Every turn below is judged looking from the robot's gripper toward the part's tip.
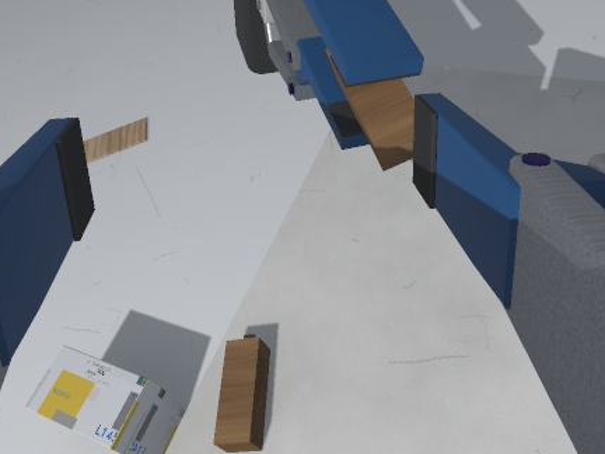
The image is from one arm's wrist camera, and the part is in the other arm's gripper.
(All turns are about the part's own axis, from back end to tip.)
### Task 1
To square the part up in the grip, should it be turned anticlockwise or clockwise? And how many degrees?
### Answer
anticlockwise, 19.5°
